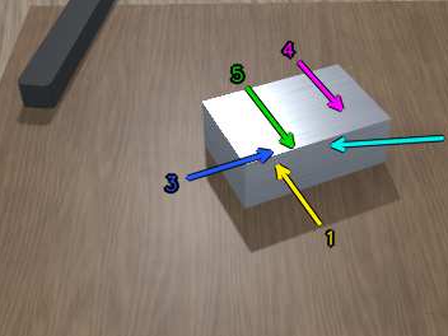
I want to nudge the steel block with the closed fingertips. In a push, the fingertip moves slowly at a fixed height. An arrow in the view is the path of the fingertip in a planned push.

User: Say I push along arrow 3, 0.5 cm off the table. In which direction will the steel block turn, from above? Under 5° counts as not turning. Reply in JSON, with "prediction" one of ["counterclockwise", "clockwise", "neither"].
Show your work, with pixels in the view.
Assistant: The push goes from (188, 178) to (270, 152).
In the view, it goes mostly right.
The center of mass is at (294, 132). Projected to the push's height, it's at (293, 146).
The push's line passes through the center of mass.
Pushing right, through the center of mass, slides it with almost no turn.
Answer: {"prediction": "neither"}
